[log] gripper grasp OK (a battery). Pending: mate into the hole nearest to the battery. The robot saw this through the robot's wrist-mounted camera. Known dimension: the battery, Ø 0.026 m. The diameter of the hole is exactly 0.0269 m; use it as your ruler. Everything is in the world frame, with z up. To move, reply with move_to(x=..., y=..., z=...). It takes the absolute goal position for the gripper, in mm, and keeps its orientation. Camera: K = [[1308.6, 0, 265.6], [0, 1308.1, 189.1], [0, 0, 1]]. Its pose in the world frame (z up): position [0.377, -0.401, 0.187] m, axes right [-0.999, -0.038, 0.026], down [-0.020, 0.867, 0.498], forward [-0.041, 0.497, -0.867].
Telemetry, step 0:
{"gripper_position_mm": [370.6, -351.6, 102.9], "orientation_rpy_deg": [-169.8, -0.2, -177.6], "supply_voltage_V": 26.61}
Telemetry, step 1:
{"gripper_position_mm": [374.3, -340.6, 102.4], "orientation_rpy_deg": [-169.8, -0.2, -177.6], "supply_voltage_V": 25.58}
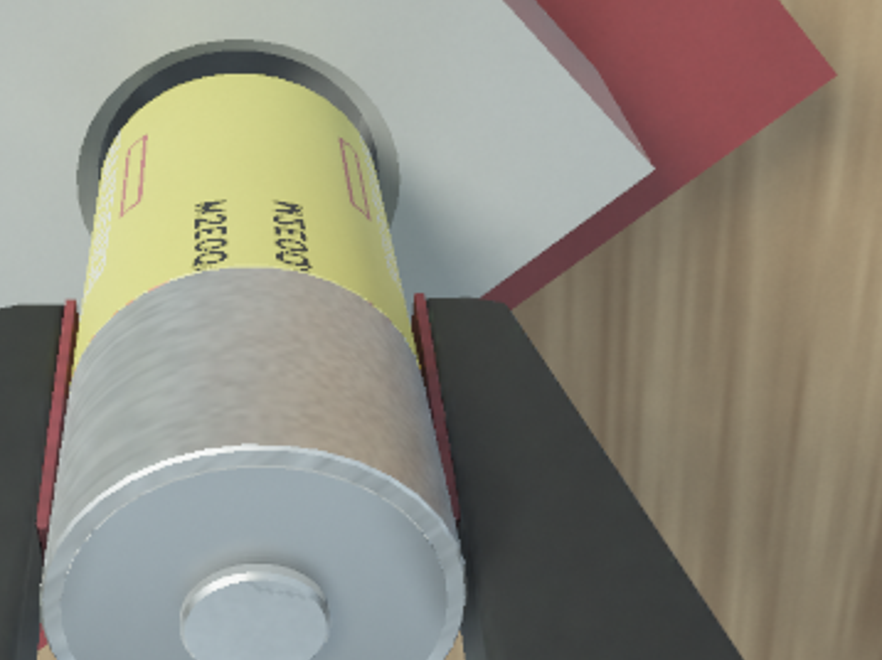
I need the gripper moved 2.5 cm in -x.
move_to(x=349.3, y=-340.6, z=102.4)
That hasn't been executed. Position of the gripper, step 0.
[370.6, -351.6, 102.9]
